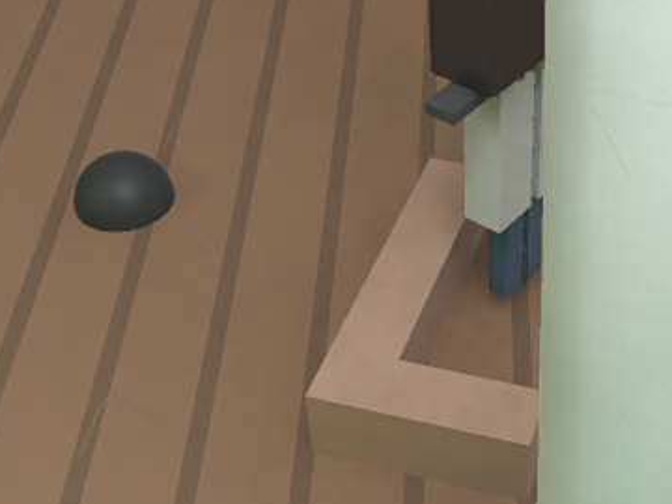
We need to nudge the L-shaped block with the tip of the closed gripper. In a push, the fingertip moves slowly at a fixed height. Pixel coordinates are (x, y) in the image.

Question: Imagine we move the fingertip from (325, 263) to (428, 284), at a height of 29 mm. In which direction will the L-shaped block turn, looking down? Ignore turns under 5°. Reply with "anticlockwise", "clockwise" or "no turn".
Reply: clockwise
